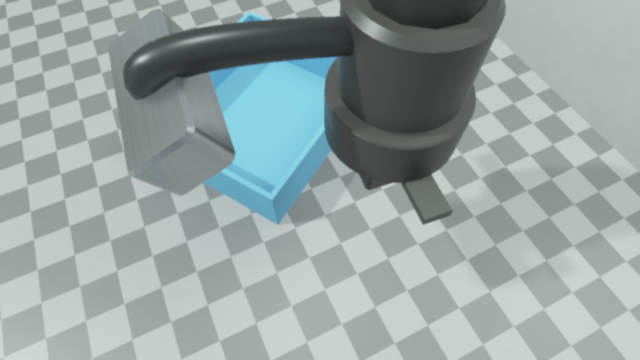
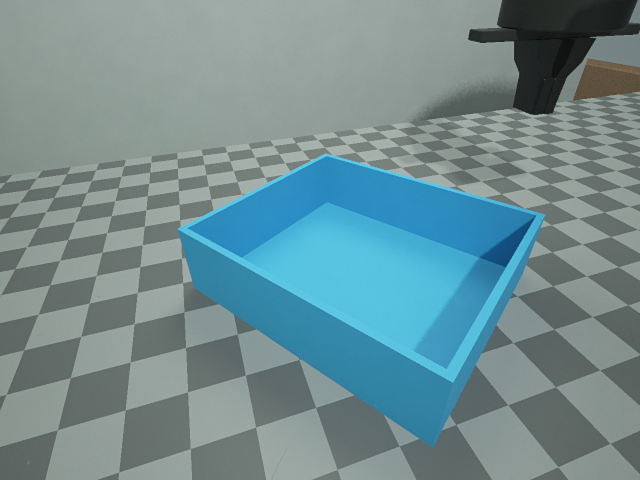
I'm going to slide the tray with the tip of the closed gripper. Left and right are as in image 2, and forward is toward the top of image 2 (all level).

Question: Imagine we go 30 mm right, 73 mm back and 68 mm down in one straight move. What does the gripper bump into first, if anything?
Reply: Nothing
